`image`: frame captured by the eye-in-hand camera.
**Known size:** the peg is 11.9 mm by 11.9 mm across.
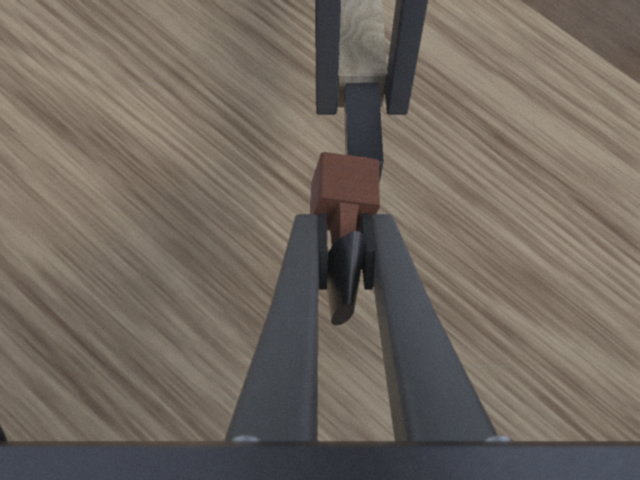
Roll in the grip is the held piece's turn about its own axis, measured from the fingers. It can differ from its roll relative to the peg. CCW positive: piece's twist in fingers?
-11°

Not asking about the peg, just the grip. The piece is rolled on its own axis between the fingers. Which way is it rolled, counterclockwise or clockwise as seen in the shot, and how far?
Clockwise, 11°

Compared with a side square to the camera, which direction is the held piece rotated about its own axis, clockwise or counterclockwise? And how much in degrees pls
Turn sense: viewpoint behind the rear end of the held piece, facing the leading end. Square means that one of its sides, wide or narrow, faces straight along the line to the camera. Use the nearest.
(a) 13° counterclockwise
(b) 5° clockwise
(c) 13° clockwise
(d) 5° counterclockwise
c

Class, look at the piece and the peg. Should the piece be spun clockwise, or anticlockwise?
anticlockwise

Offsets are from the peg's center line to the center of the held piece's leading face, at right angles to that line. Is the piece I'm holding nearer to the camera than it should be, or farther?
It's nearer than it should be.

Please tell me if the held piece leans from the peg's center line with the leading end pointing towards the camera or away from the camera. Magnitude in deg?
2° away

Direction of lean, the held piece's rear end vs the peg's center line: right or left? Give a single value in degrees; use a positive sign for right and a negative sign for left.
-1

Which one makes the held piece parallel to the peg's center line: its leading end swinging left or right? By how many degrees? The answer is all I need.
1° left
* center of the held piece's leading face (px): x=343, y=172
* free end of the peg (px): x=364, y=173
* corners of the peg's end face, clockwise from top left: x=350, y=165, x=380, y=165, x=377, y=182, x=348, y=182
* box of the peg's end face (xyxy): [348, 165, 380, 182]
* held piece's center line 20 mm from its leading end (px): x=343, y=227
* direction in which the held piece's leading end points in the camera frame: [0.03, -0.88, 0.48]
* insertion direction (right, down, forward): [0.00, -0.89, 0.46]
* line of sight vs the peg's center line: 56°
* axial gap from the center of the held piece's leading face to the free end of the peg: 6 mm
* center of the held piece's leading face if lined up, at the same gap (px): x=365, y=189
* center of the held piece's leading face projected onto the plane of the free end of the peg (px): x=343, y=156
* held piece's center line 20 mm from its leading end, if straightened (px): x=345, y=228
